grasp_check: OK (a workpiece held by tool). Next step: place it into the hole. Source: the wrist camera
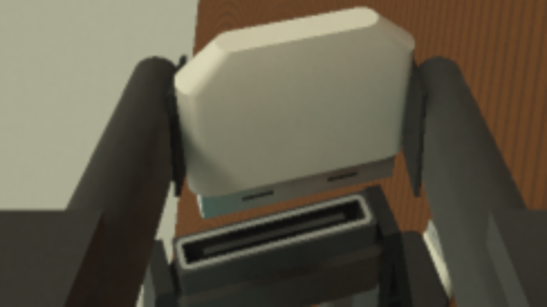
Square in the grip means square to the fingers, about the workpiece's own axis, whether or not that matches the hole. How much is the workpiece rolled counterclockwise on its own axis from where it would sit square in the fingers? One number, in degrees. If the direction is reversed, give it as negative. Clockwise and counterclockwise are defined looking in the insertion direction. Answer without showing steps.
17
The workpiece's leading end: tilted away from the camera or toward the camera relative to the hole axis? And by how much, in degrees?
5 degrees toward
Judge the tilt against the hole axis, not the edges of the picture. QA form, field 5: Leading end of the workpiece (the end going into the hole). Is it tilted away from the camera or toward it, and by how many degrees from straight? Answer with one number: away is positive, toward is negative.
-5°
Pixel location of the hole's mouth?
[274, 231]
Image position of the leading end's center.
[296, 189]
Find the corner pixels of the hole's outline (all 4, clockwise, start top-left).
[181, 243], [358, 198], [366, 218], [186, 265]
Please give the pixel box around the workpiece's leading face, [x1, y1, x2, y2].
[197, 160, 393, 220]
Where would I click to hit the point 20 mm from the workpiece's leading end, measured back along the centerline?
[297, 107]
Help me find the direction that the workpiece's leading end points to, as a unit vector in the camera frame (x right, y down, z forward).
[0.00, 0.71, 0.70]
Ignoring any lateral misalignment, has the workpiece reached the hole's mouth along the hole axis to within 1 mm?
no
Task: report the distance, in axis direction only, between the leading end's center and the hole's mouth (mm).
14.9
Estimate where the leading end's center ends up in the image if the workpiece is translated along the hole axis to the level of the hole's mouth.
[298, 235]
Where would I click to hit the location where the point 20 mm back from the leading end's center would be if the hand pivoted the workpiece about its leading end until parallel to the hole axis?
[294, 115]
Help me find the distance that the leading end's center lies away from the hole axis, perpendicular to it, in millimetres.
4.5
